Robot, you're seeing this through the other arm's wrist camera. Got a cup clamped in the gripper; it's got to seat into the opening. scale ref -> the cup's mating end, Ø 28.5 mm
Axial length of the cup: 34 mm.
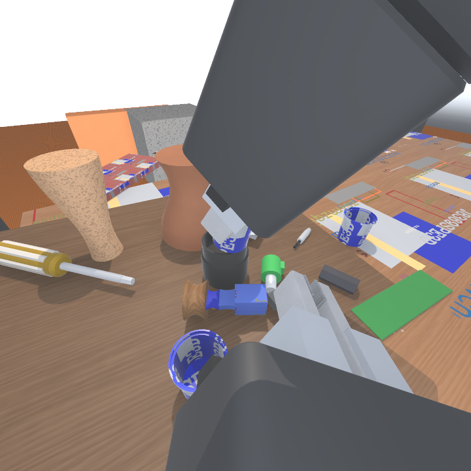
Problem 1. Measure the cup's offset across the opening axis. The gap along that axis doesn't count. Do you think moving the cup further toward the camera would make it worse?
Yes

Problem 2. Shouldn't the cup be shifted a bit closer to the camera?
No

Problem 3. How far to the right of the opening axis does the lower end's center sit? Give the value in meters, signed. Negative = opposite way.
+0.0048

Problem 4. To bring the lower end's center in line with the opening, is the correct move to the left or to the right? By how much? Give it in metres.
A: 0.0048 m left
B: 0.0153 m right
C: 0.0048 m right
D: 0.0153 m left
A

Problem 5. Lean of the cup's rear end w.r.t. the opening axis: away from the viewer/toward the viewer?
toward

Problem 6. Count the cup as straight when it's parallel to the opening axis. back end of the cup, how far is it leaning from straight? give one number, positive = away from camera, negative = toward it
-5°

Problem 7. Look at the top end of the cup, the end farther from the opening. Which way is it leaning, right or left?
Right

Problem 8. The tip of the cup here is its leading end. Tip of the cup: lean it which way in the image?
Right

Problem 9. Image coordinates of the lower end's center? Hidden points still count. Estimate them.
[230, 240]

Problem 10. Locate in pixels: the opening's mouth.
[224, 238]

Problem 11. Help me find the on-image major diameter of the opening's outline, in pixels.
42

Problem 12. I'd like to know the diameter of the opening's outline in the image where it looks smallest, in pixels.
27

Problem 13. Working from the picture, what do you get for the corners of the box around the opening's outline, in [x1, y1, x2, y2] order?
[203, 226, 245, 253]

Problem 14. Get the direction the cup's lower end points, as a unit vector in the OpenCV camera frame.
[-0.15, 0.71, 0.68]

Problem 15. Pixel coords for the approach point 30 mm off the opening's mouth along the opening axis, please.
[223, 209]

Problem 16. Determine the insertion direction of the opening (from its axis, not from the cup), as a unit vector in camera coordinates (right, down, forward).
[-0.01, 0.78, 0.63]

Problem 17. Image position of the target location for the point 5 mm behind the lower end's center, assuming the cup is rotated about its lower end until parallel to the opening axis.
[230, 235]

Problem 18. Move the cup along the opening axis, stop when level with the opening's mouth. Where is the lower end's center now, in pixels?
[230, 245]

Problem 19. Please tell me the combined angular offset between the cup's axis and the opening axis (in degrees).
9
